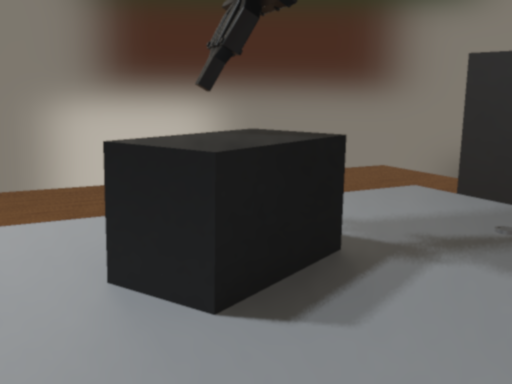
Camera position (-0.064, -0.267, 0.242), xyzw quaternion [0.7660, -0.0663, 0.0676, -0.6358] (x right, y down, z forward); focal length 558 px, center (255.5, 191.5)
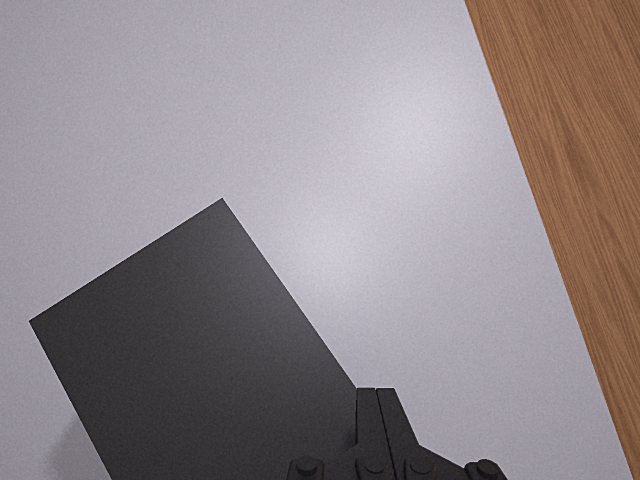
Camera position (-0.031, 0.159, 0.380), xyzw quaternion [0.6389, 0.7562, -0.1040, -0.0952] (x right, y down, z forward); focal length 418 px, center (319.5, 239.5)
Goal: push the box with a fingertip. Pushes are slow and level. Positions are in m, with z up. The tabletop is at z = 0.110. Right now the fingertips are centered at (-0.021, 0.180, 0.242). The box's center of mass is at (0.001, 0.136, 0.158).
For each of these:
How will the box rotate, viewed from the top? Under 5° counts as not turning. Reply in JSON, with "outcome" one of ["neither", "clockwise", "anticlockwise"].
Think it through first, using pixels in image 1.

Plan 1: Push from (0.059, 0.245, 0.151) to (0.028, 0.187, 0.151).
Center of mass: (237, 202)
Path: (279, 185) to (259, 197)
The line of the push goes through the center of mass.
That leaves almost no lever to turn it.
Answer: {"outcome": "neither"}
